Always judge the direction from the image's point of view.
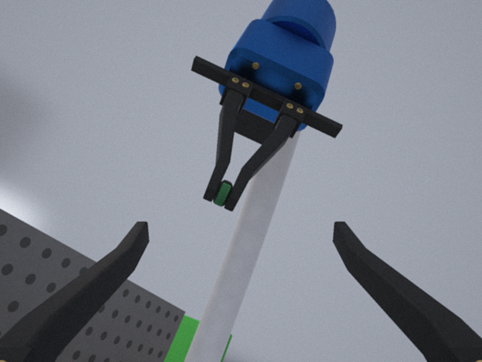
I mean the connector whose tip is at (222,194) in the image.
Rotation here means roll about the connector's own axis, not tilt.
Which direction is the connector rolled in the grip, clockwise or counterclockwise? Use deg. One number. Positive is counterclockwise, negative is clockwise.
0
